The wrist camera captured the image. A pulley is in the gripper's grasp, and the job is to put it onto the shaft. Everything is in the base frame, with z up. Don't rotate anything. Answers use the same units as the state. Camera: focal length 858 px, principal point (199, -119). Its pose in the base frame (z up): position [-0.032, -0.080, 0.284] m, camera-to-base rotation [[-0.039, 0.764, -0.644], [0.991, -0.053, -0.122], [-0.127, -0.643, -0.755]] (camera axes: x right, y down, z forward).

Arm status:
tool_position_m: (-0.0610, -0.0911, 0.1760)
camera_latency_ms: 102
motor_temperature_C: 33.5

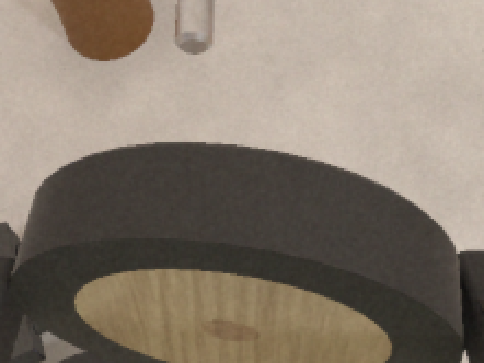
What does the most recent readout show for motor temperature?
33.5 C
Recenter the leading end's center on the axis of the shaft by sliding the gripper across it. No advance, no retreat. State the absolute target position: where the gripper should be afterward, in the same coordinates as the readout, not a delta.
(-0.0613, -0.0968, 0.1842)
